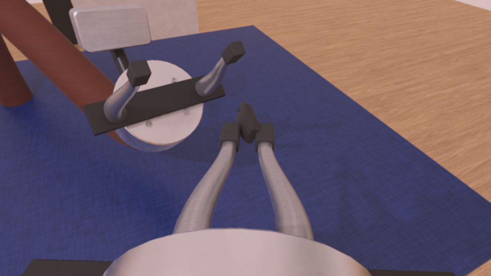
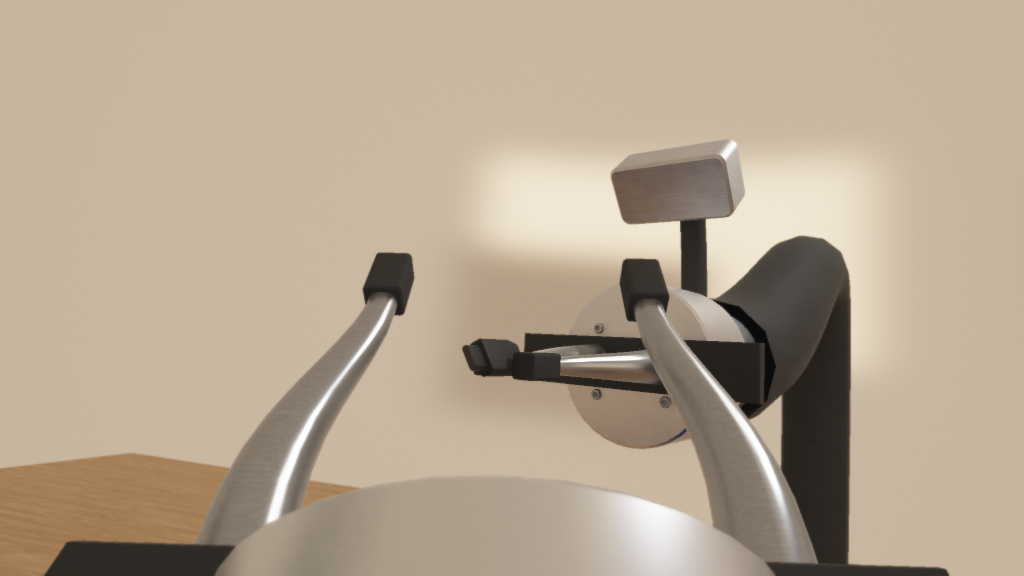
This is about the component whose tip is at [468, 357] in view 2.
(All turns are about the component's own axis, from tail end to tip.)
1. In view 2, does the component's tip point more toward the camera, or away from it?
Toward

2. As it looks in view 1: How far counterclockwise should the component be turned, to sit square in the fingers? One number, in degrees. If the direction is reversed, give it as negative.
29

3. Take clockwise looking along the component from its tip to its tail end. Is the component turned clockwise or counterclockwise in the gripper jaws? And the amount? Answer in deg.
29 degrees counterclockwise

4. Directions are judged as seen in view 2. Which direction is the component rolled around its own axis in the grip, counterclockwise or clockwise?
Counterclockwise

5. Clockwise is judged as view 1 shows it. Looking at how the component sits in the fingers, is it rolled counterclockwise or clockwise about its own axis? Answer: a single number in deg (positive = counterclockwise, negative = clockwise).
-29
